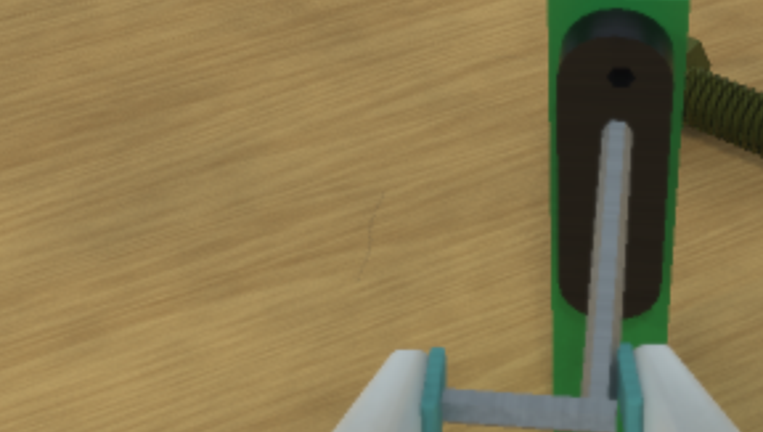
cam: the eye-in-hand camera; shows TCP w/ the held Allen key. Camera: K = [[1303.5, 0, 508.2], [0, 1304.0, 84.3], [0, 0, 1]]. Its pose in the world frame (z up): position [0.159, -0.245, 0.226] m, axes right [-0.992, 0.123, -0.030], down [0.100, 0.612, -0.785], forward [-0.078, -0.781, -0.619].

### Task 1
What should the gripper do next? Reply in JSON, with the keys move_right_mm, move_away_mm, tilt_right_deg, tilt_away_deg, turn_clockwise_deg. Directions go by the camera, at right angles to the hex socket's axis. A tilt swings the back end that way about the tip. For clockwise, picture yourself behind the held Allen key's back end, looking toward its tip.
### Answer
{"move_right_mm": 0.0, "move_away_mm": 0.0, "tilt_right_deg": 0, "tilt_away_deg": 0, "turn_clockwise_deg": 0}
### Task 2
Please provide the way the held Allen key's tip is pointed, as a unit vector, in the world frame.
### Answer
[-0.23, -0.97, 0.00]
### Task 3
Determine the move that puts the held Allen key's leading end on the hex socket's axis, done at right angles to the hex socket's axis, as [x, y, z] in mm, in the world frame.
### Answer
[0.0, 0.0, 0.0]
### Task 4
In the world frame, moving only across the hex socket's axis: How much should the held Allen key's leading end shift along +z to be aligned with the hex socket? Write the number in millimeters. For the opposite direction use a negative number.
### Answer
0
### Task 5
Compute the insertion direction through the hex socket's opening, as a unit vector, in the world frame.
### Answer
[-0.23, -0.97, 0.00]
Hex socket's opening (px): (621, 77)
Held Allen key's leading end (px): (617, 129)
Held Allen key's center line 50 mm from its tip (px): (596, 430)
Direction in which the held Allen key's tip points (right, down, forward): [0.11, -0.61, 0.78]
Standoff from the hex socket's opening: 12 mm
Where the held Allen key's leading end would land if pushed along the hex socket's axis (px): (620, 77)
